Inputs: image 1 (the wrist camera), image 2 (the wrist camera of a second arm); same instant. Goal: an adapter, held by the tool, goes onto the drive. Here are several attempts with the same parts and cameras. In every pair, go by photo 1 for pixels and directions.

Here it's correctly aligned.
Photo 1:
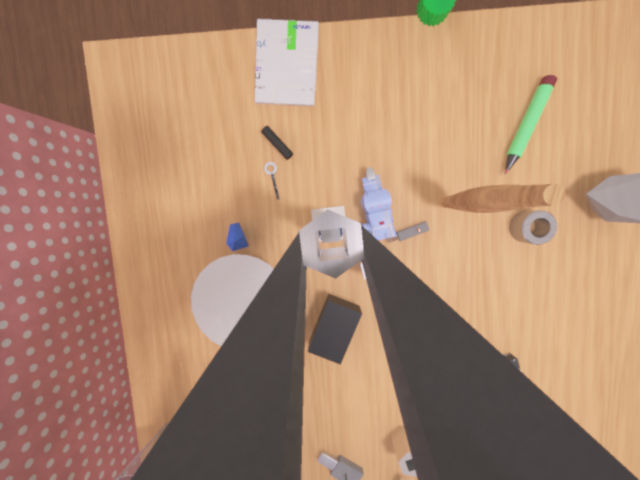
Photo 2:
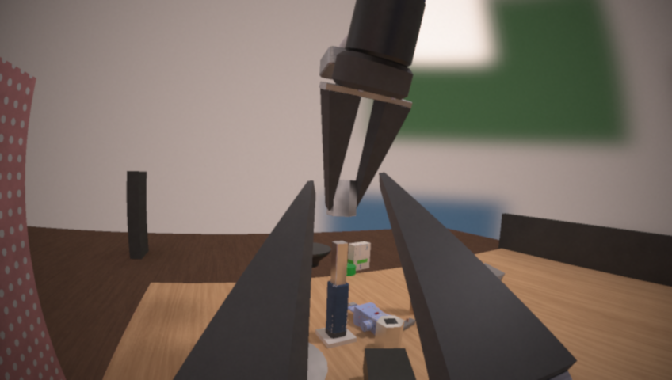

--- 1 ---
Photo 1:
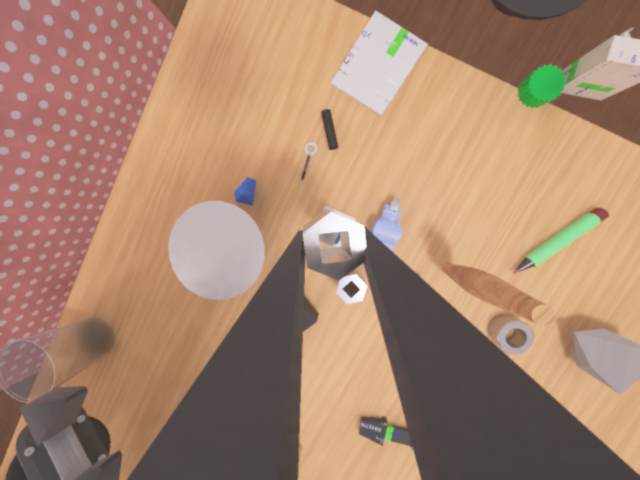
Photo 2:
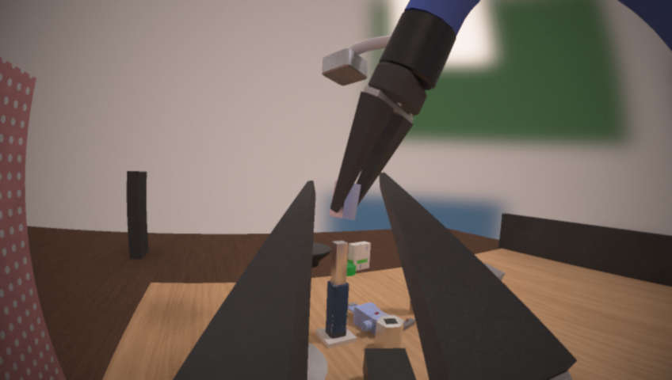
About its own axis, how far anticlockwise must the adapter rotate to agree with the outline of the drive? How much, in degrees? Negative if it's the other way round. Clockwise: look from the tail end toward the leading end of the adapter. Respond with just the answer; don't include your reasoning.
-30

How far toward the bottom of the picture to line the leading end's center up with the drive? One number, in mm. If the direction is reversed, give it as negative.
0.2

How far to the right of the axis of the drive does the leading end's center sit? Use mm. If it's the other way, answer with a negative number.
1.9

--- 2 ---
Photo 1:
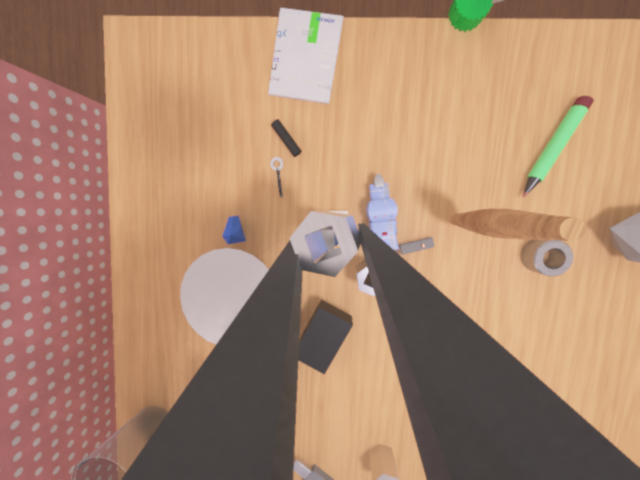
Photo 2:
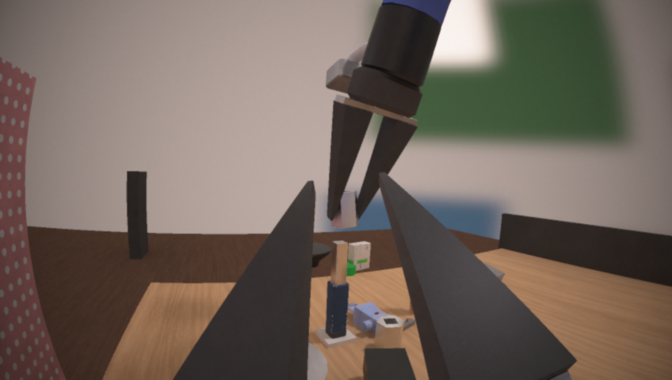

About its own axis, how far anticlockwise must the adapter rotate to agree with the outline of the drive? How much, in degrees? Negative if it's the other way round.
-21

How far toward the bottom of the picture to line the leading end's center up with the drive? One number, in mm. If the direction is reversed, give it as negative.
4.1

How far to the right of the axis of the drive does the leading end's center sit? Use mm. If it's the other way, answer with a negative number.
7.4

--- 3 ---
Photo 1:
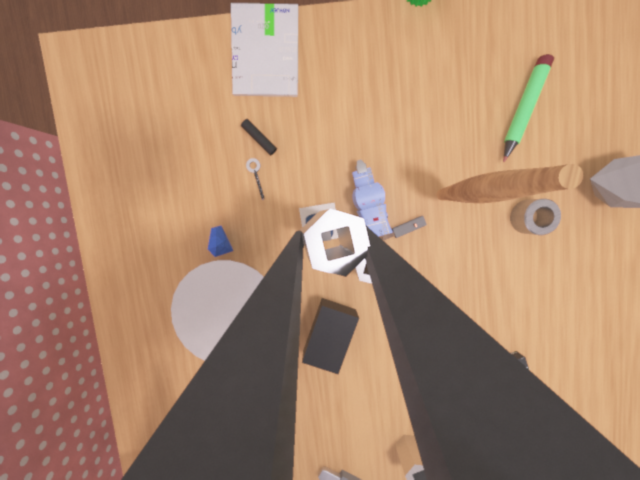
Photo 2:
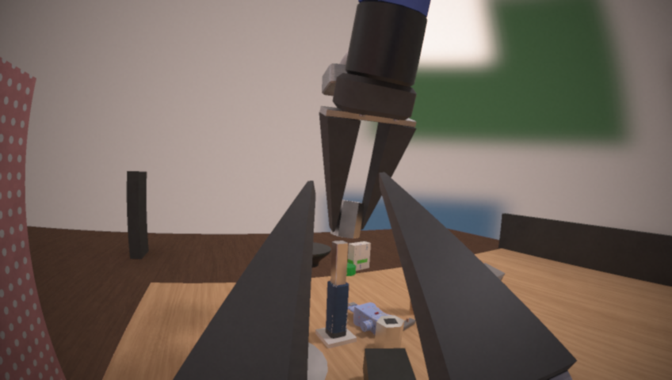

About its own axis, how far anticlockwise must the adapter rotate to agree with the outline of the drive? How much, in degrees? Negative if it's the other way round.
-5

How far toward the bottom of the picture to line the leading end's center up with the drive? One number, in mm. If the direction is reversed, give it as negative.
-2.8

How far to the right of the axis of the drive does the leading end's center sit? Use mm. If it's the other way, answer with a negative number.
3.9

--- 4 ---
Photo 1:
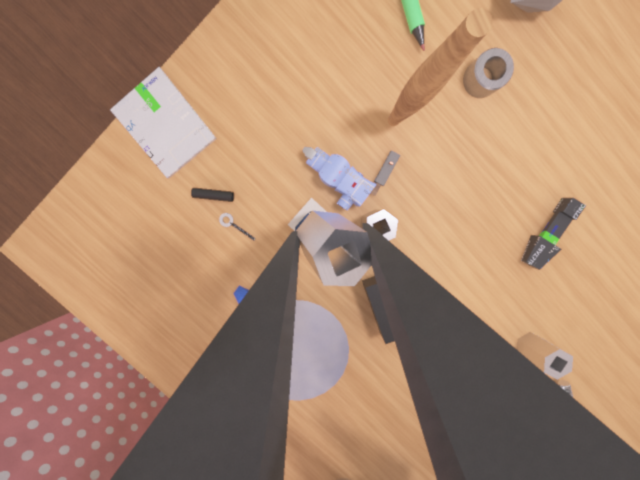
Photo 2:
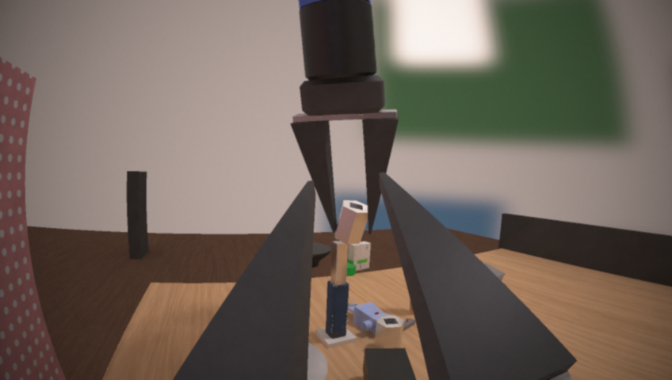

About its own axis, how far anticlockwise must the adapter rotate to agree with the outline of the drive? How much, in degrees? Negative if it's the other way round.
27

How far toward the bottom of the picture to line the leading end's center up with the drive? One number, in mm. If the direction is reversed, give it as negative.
1.3

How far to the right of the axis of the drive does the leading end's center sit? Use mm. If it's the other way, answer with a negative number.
7.1
